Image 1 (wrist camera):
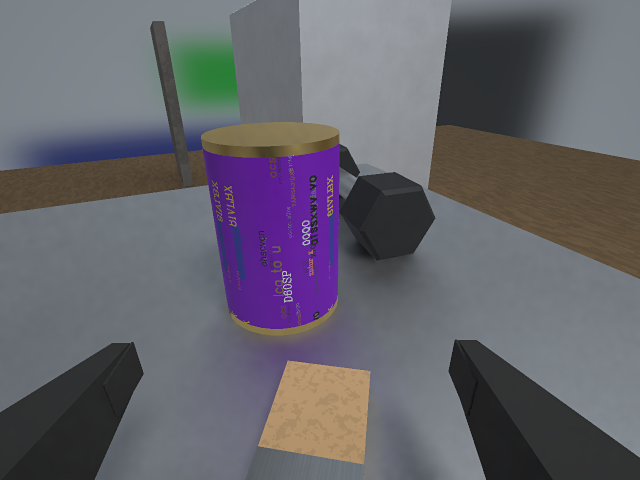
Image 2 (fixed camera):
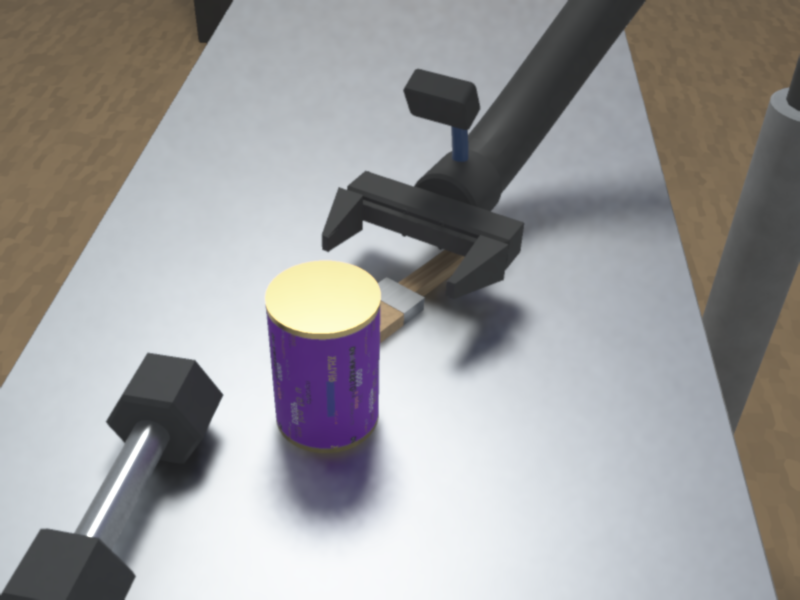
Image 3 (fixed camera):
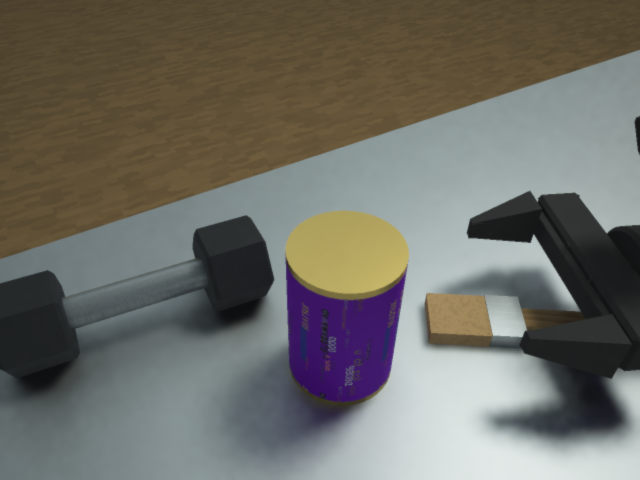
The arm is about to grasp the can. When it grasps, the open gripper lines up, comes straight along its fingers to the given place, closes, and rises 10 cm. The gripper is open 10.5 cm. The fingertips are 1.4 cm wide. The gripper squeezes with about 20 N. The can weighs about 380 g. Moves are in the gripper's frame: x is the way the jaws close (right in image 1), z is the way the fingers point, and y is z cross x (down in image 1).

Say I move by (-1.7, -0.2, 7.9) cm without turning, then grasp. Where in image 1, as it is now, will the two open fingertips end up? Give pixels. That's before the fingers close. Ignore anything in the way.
(174, 244) and (370, 242)

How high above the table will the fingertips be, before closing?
5.7 cm

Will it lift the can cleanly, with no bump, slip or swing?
No

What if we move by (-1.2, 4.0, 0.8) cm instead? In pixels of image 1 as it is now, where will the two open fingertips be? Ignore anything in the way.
(142, 417) and (400, 415)

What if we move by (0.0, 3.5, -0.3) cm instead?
(158, 432) and (439, 430)

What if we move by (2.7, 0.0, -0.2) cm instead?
(216, 362) and (534, 359)

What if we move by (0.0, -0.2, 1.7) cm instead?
(158, 320) and (437, 317)

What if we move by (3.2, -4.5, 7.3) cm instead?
(256, 168) and (482, 165)

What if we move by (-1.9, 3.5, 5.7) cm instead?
(169, 328) and (369, 326)

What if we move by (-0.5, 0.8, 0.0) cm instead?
(130, 376) and (433, 373)

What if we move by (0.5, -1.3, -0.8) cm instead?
(132, 346) and (483, 343)
